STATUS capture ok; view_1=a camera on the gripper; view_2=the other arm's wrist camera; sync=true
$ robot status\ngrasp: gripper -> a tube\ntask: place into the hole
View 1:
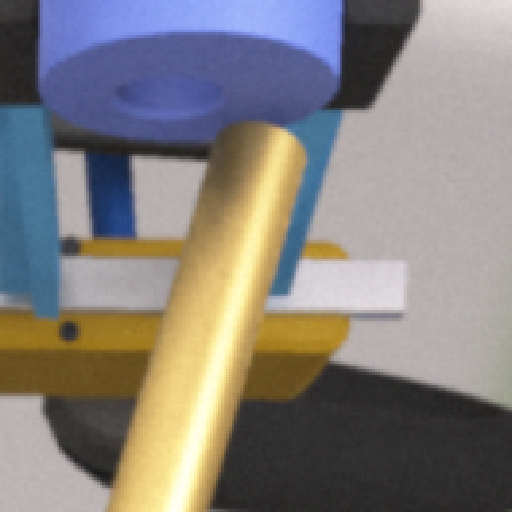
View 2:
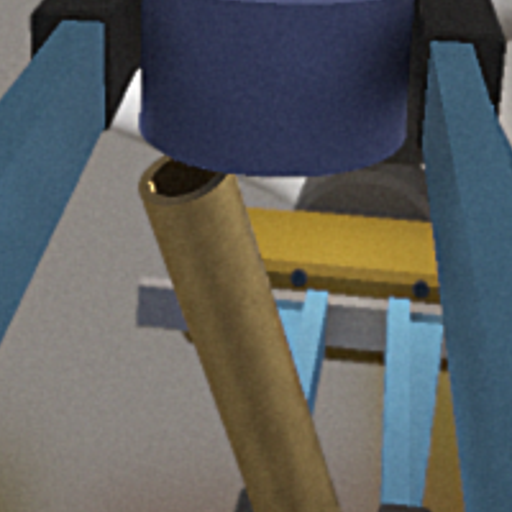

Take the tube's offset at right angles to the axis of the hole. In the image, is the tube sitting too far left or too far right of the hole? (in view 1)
Right

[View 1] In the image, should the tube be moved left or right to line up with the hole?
Left

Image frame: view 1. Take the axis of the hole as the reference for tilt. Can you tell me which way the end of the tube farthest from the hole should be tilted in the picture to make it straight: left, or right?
Right

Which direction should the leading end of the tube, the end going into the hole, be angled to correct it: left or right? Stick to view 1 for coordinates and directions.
left

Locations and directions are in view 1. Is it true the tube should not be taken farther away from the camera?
Yes

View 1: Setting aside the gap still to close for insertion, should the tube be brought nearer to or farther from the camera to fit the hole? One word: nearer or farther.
nearer

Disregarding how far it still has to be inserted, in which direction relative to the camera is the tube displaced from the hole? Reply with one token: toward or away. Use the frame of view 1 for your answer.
away

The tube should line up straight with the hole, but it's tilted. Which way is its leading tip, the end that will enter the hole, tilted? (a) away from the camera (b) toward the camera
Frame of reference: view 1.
a
